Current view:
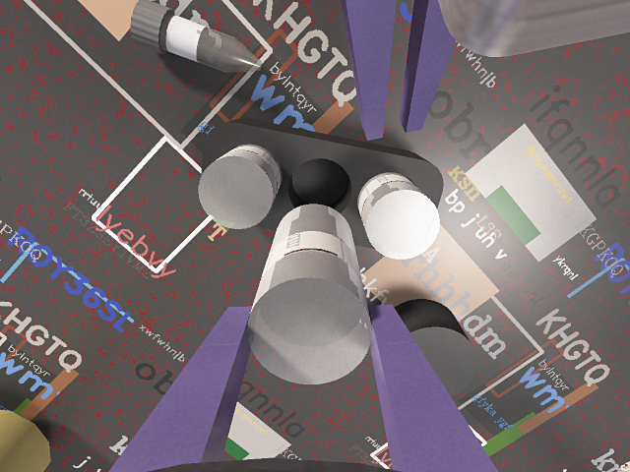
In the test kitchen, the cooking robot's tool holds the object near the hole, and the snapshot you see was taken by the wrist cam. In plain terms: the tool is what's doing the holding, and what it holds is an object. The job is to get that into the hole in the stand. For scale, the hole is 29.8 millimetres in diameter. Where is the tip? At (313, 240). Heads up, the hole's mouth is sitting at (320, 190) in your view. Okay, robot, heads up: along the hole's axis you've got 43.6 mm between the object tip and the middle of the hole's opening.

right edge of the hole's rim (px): (351, 190)
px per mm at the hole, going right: 2.1
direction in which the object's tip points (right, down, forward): [0.01, -0.34, 0.94]
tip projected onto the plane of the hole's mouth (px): (315, 209)
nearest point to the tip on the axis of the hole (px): (320, 216)
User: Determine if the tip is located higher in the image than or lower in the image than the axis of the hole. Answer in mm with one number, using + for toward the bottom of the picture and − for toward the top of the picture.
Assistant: 9.2
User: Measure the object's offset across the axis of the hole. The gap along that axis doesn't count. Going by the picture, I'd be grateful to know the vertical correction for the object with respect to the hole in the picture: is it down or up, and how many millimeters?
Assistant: Up, 9.2 mm
